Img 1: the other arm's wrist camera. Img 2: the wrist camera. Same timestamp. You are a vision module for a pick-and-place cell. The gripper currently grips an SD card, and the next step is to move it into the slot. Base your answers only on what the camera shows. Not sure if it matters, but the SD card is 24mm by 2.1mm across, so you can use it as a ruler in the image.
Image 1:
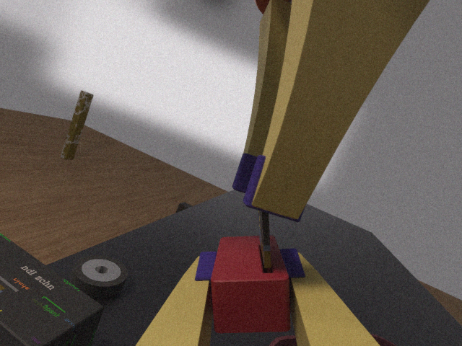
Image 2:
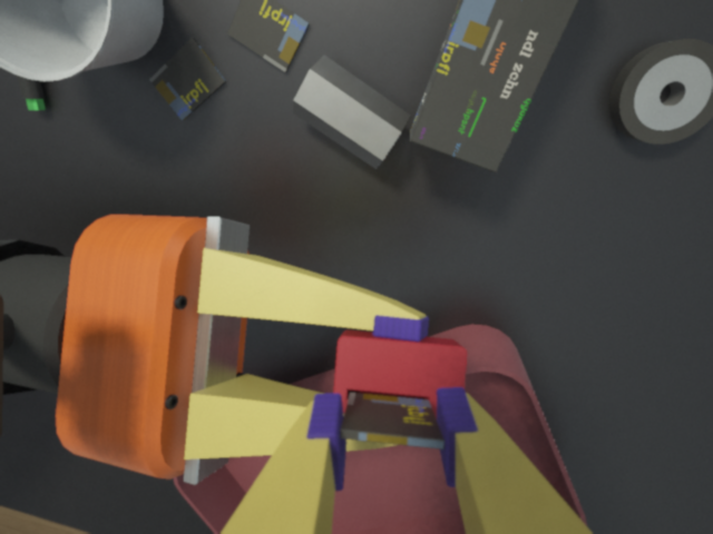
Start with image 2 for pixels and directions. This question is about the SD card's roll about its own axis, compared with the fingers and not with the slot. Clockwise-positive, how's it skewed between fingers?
+8°

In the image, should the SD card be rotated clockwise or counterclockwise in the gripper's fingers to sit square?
counterclockwise

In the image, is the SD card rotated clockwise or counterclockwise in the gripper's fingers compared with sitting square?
clockwise
